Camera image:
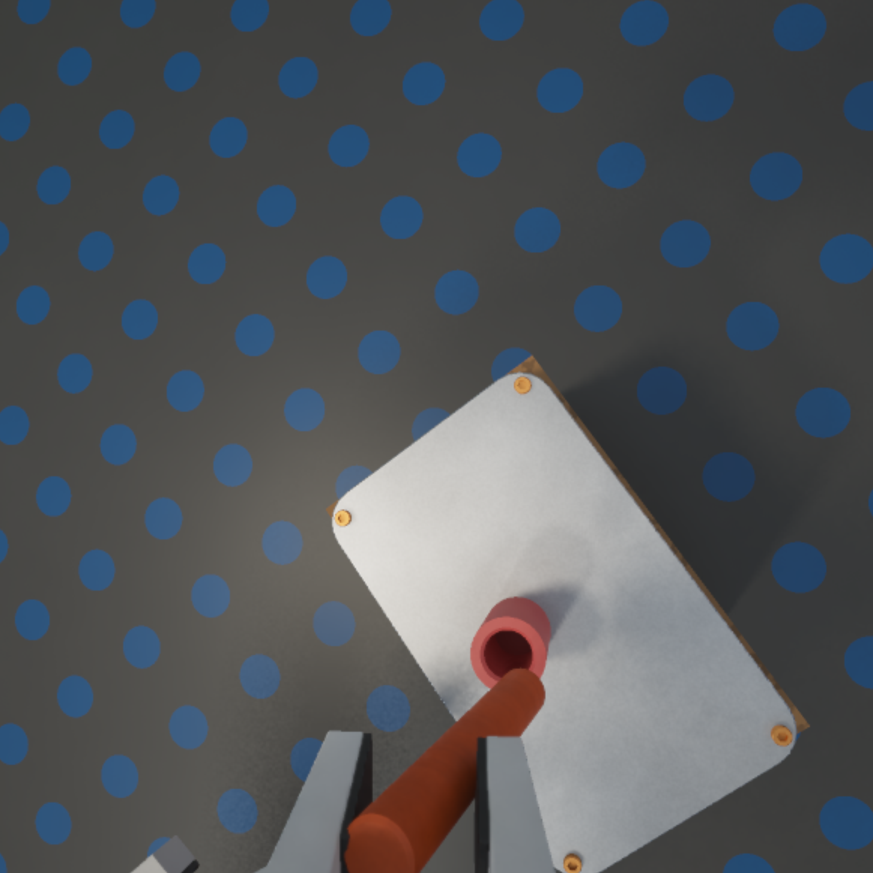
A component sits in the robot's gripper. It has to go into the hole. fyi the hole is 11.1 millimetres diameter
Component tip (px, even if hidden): (523,691)
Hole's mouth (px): (507,655)
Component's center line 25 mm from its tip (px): (480,739)
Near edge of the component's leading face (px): (529,672)
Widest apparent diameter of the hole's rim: 51 px
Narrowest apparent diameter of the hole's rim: 48 px
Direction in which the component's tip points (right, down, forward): [0.38, 0.04, 0.93]
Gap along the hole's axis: 16.7 mm
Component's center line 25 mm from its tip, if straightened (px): (510,743)
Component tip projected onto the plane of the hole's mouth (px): (529,666)
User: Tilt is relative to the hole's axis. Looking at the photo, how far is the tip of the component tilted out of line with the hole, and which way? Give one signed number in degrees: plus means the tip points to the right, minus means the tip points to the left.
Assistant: 10.8°
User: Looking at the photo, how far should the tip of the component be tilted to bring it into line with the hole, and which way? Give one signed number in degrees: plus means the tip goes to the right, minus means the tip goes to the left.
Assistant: -10.8°
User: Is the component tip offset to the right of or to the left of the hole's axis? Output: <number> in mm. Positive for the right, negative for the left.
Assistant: 5.3
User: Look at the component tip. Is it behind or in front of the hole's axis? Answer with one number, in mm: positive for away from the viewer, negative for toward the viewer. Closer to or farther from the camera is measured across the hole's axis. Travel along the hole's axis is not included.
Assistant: 0.4
